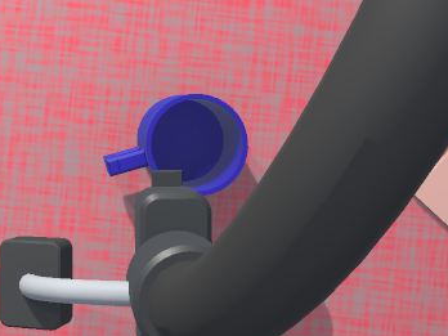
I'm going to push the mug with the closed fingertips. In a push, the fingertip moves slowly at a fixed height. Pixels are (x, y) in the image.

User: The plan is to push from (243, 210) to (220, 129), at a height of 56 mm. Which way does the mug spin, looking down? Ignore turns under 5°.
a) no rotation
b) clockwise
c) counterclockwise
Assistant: c
